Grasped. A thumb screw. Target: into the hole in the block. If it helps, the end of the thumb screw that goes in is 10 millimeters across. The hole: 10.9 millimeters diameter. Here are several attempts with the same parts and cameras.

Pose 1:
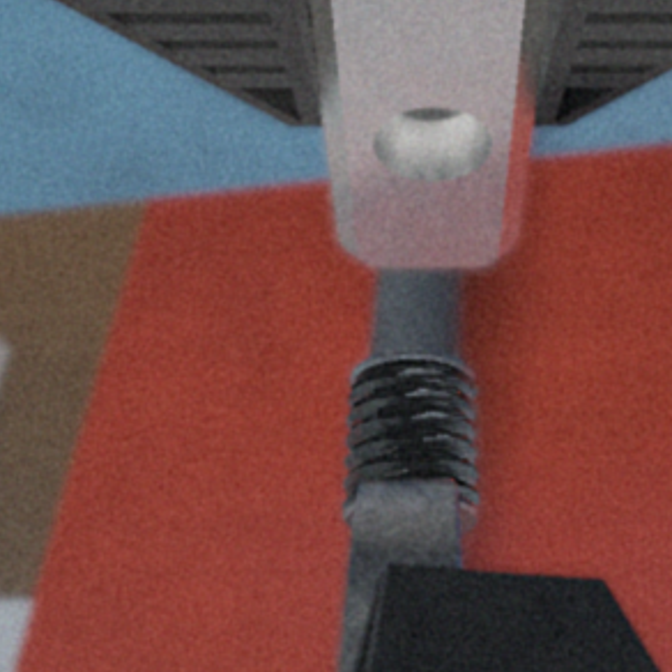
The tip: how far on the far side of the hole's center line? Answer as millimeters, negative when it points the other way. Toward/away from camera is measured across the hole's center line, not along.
-0.6
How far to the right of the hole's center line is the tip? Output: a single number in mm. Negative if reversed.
-1.6
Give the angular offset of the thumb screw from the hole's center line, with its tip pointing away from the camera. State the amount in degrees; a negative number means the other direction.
0
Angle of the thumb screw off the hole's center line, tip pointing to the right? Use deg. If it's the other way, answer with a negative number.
0
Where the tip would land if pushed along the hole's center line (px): (415, 142)

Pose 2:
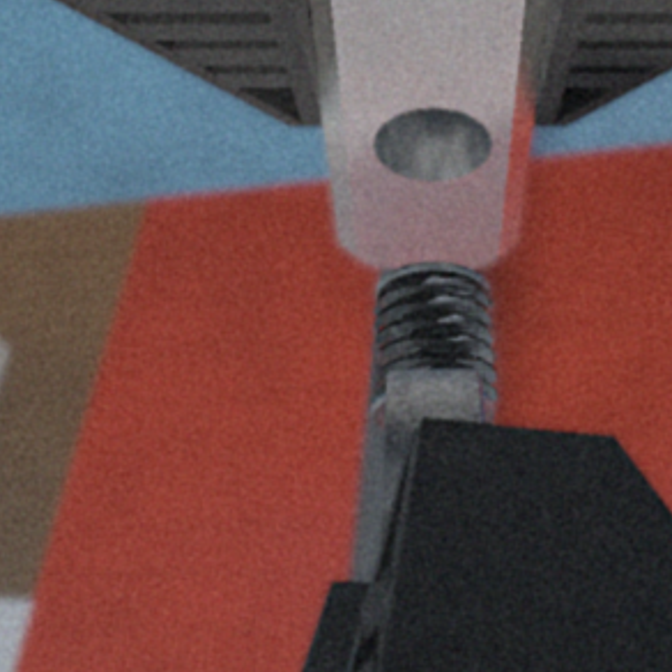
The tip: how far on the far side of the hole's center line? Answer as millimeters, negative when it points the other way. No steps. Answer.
0.0
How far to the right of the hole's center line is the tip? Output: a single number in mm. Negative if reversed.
0.0
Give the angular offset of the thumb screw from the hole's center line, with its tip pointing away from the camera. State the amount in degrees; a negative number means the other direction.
0
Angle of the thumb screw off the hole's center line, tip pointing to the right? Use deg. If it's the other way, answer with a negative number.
0
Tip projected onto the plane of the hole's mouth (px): (432, 146)
